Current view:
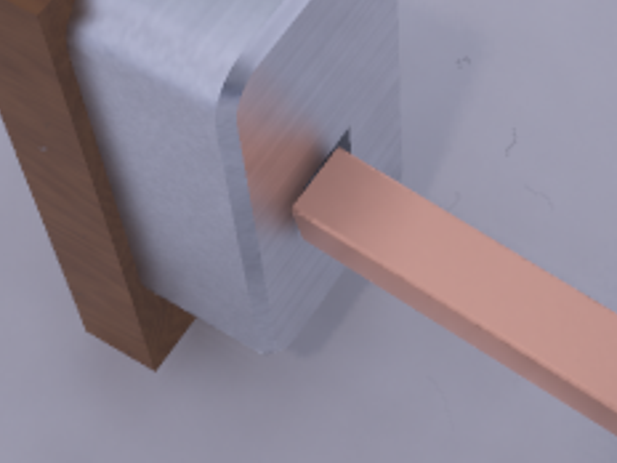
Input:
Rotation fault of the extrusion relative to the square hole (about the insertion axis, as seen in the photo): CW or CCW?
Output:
CCW
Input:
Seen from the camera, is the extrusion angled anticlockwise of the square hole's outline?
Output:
Yes
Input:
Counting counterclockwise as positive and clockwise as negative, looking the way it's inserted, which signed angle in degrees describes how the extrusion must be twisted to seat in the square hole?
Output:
-8°
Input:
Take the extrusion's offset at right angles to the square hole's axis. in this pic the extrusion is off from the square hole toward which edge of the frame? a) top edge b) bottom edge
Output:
b
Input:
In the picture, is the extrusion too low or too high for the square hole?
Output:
It's too low in the picture.
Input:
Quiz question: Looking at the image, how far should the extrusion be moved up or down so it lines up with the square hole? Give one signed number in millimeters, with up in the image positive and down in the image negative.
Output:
+2 mm
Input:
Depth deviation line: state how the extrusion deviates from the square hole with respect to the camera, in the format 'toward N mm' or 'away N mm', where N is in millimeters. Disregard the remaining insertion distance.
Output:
toward 3 mm
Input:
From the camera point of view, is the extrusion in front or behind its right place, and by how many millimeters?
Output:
In front, 3 mm
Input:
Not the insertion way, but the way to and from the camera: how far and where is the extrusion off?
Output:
3 mm too close to the camera
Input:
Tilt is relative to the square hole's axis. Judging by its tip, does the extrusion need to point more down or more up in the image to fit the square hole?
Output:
down
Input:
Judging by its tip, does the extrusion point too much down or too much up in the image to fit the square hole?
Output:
up
